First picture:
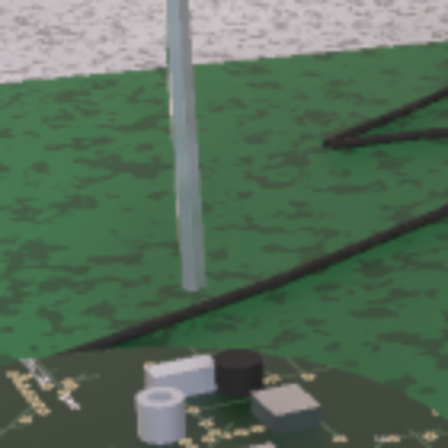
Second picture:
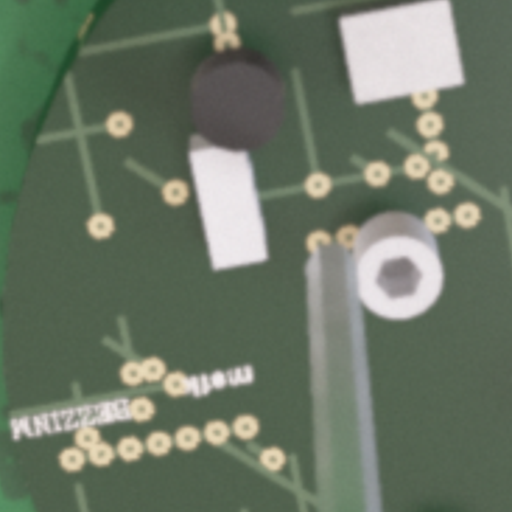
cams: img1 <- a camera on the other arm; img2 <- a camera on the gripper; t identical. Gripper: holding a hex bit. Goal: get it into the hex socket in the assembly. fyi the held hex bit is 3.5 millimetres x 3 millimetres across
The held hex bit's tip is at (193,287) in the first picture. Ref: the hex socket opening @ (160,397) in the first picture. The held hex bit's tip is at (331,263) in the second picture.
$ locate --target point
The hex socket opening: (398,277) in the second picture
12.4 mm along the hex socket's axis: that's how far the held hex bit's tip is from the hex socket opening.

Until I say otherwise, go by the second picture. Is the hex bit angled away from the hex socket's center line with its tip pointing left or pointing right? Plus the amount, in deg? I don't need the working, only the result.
right, 1°
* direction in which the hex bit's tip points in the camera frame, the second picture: [0.00, -0.25, 0.97]
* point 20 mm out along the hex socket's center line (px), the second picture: (417,393)
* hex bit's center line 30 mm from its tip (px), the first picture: (180,68)
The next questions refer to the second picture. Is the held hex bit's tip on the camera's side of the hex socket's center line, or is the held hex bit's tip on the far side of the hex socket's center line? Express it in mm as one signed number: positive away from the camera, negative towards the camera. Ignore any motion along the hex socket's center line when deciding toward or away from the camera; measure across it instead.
-6.8
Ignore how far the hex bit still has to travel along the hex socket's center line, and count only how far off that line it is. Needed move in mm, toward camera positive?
-6.8 mm
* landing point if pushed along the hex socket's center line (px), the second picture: (325,199)
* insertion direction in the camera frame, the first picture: [0.06, 0.97, 0.24]
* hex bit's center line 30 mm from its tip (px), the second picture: (346,465)
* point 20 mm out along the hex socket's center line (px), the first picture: (152,252)
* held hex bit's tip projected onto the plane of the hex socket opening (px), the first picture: (198,375)
